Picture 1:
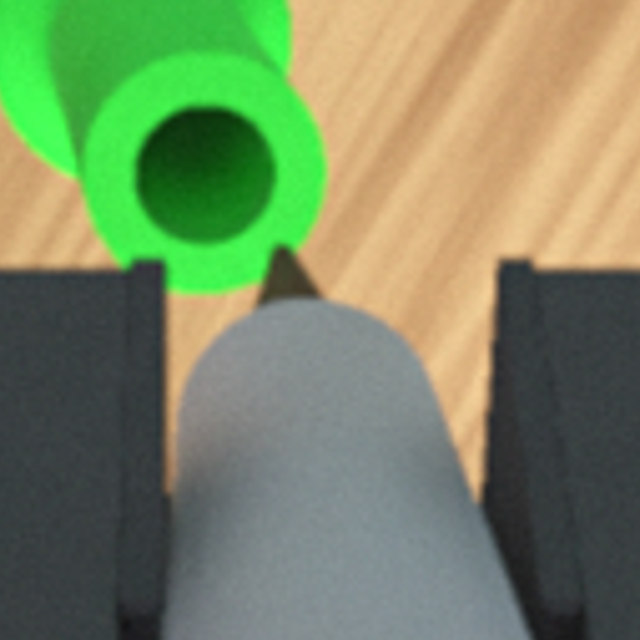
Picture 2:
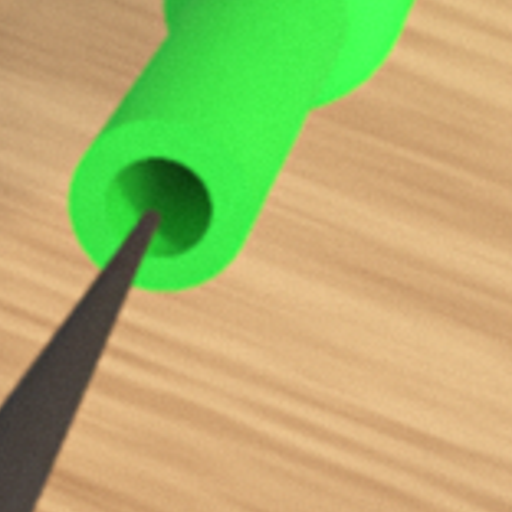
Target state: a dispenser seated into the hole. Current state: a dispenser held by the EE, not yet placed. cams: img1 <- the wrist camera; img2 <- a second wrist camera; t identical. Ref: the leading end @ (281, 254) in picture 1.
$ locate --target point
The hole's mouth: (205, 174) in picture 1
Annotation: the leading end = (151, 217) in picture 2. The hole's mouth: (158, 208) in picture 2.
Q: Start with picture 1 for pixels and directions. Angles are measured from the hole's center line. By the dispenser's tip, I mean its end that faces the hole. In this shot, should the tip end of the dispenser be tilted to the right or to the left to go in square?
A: It should be tilted to the left.
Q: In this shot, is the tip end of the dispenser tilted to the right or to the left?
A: It's tilted to the right.
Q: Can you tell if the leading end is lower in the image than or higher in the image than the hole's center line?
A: Lower
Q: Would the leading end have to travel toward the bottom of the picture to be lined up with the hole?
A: No
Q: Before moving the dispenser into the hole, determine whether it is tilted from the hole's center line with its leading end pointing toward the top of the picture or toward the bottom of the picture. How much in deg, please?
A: 4° down
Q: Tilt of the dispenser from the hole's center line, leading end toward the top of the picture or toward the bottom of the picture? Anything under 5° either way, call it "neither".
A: neither
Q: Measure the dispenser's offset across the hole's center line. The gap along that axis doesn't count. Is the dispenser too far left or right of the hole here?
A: right
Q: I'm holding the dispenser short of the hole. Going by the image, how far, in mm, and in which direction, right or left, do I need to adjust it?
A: 3.0 mm, left
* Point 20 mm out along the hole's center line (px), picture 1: (245, 259)
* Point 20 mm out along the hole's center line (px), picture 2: (83, 333)
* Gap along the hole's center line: 9.3 mm
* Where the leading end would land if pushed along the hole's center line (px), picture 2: (183, 164)
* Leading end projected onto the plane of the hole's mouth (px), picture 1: (261, 216)
